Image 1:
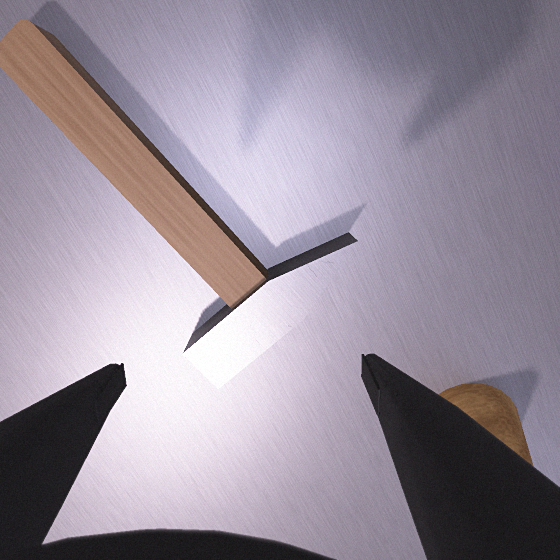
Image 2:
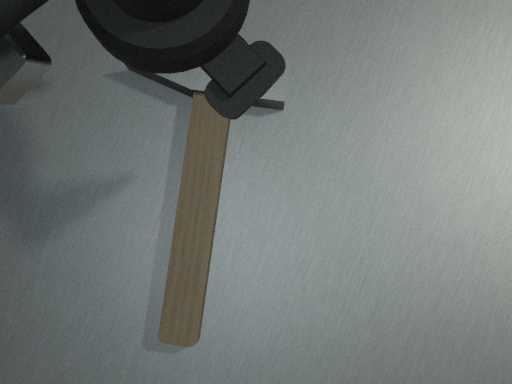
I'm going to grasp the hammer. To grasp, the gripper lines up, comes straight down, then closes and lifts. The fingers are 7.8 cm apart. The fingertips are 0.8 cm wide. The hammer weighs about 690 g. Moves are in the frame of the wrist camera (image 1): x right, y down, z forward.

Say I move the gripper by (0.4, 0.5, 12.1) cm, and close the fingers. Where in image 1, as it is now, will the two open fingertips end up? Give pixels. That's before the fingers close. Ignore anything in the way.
(202, 339) and (330, 334)

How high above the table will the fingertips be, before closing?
1.1 cm

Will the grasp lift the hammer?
No.
